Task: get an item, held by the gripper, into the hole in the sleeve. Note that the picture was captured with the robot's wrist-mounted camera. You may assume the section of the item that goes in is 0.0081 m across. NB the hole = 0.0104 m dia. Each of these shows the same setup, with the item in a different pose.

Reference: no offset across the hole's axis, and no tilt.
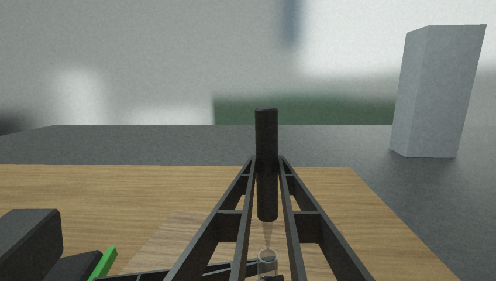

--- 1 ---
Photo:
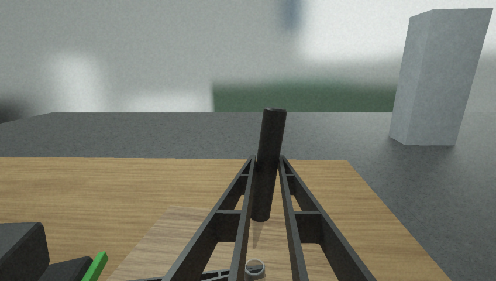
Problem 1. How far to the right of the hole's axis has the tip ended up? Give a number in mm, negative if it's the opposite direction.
+0.1

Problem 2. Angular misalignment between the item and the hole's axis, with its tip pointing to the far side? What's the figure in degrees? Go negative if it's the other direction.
-4

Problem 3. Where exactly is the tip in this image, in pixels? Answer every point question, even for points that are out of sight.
(254, 247)

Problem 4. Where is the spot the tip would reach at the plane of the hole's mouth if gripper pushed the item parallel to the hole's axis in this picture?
(254, 263)

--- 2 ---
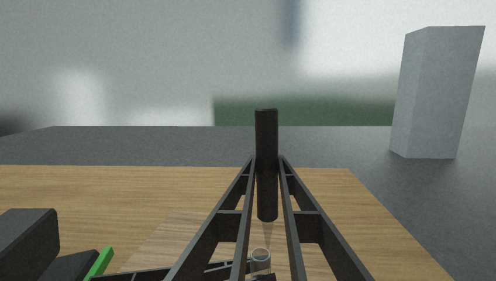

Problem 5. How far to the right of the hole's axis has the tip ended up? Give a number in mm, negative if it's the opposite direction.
+4.7

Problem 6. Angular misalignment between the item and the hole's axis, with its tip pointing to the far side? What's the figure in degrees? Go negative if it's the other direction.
0

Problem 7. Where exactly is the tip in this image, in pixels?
(267, 248)

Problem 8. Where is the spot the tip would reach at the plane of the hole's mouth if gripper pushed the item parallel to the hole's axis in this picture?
(267, 256)

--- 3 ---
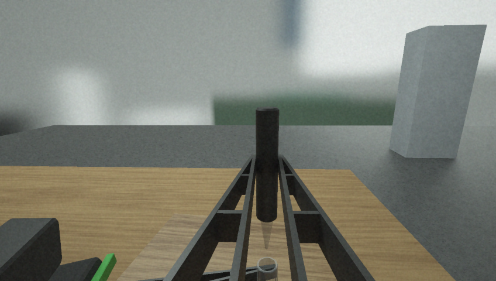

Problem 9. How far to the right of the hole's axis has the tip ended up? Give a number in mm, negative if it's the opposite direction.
-0.3

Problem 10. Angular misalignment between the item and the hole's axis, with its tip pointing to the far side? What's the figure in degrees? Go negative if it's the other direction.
0

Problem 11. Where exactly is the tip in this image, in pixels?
(266, 248)

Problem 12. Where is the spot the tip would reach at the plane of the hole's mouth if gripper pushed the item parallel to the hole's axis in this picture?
(266, 262)

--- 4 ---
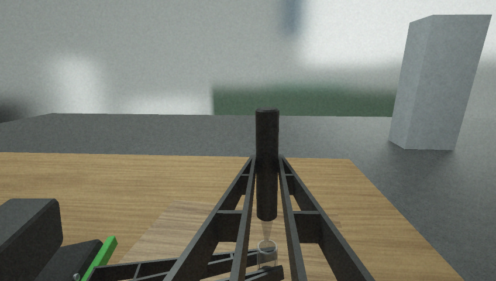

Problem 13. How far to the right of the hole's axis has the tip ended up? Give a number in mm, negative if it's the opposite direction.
-0.4

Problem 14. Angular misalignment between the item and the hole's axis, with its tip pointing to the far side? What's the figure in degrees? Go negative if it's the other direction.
0

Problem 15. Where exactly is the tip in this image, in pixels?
(266, 245)

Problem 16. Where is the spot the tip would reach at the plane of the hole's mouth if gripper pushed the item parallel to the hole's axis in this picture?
(266, 245)

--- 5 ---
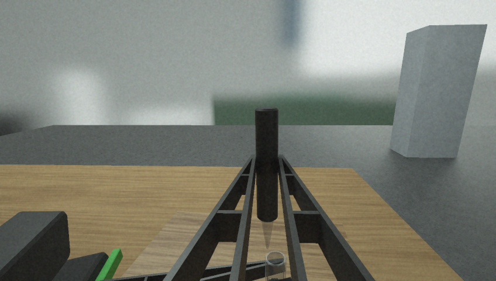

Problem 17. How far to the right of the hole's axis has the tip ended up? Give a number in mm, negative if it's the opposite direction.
-4.9

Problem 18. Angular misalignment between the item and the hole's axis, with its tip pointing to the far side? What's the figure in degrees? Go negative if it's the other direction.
0

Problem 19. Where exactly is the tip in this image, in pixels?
(267, 247)

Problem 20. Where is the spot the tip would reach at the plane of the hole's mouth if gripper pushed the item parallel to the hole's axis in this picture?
(267, 256)

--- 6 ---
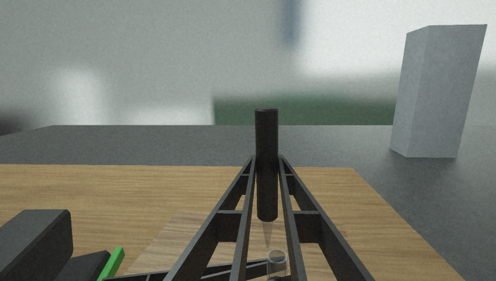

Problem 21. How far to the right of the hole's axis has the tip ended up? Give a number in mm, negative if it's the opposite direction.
-5.8

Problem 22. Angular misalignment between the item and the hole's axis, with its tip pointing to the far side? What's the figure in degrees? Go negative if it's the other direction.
+1

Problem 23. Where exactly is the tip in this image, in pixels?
(267, 247)

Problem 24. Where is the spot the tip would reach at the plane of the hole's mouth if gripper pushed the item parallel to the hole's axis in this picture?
(267, 255)

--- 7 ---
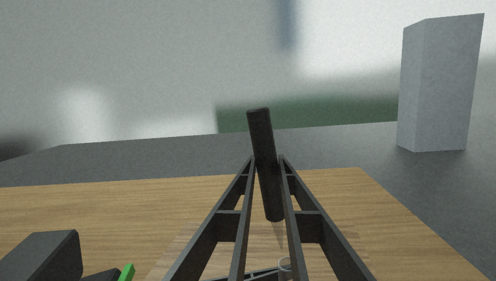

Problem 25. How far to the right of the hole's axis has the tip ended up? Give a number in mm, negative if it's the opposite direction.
-3.0

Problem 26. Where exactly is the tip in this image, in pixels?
(281, 248)

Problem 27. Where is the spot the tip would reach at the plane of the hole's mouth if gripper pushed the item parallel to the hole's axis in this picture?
(282, 261)
